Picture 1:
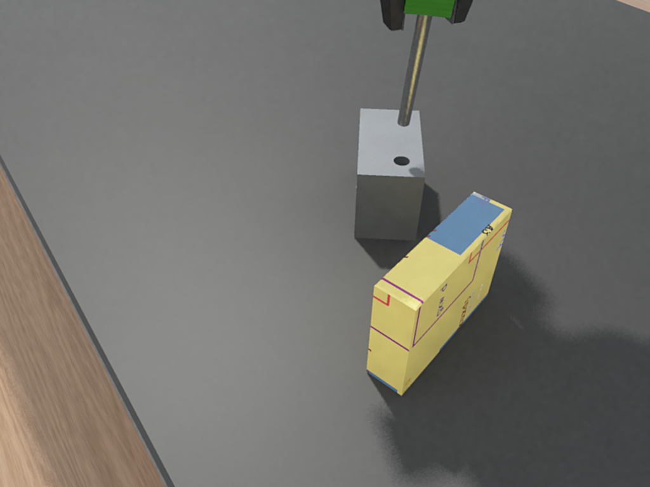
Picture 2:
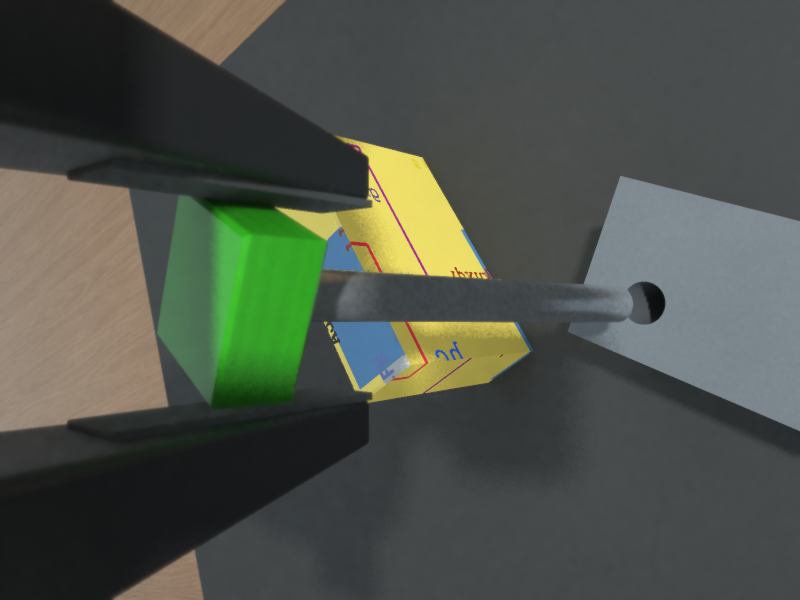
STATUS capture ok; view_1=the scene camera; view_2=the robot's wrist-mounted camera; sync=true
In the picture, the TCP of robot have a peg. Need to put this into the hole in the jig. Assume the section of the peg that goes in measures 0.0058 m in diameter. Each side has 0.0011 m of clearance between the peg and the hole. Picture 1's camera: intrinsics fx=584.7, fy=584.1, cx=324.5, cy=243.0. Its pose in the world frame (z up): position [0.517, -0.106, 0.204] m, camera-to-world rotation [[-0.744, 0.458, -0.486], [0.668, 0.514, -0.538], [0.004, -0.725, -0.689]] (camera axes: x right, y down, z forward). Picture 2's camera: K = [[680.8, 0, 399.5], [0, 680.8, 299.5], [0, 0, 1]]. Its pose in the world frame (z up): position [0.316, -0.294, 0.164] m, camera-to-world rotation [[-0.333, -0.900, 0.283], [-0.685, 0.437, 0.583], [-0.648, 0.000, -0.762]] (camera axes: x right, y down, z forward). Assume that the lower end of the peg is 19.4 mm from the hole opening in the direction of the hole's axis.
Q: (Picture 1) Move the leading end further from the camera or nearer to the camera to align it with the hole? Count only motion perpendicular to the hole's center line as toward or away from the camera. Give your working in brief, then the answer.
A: Picture 1: leading end at x=403, y=122, hole at x=401, y=160
Picture 2: leading end at x=616, y=304, hole at x=643, y=303
Let g be the gap along the axis, d the offset away from picture 1's camera, and s the offset to the right in picture 1
s ≈ -1.2 mm
In picture 1 it looks 17.5 mm out along the axis: 0.82 g + 0.58 d = 17.5
In picture 2 it looks 4.0 mm out along the axis: 0.35 g - 0.84 d + 0.41 s = 4.0
Solving: g = 19.4 mm, d = 2.7 mm
=> Nearer

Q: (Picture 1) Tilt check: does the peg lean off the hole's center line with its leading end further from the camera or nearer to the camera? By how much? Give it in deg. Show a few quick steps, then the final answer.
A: If it were straight, the peg would be seen about 59° from end-on
It's seen about 48° from end-on
Its rear end leans 59 - 48 = 11° nearer to the camera, so its leading end points further from the camera
=> 11° further
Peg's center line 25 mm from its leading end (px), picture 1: x=412, y=78
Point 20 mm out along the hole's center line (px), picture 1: x=405, y=124
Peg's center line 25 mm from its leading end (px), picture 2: x=507, y=301
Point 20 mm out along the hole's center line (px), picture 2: x=596, y=303
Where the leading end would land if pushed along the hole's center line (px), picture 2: x=660, y=303
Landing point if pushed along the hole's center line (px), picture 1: x=399, y=157

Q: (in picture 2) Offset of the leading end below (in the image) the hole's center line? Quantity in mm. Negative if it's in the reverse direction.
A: 0.2
